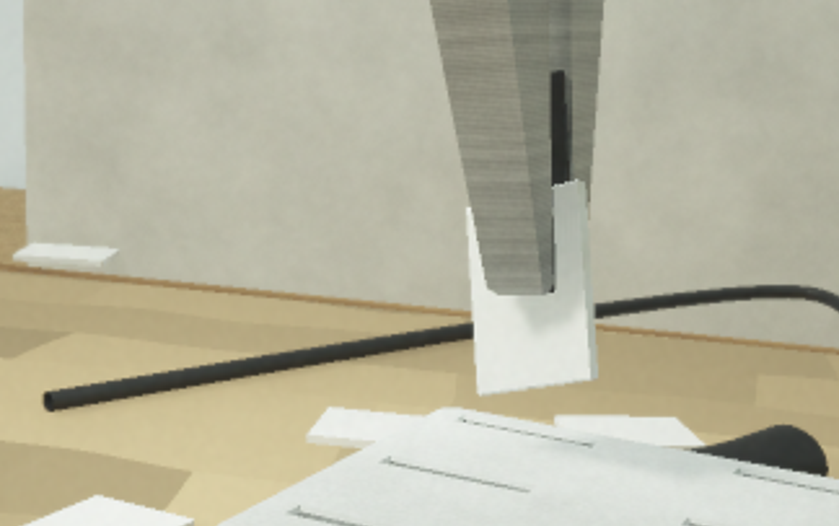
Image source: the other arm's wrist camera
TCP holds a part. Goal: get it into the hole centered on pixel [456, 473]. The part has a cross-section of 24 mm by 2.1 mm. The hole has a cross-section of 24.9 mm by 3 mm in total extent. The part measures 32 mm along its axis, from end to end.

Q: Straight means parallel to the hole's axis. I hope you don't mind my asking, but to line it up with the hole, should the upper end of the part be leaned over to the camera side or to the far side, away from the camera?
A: Camera side

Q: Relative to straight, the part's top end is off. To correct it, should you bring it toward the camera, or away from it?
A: toward

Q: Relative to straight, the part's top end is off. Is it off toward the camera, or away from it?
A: away

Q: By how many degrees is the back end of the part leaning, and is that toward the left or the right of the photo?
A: 8°, toward the left.

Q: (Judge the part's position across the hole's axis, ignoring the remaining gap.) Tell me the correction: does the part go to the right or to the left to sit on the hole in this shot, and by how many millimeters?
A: To the left, 11.9 millimeters

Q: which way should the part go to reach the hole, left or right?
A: left

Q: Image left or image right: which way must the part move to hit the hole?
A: Image left

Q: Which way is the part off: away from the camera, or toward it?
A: away

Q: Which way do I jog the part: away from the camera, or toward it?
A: toward
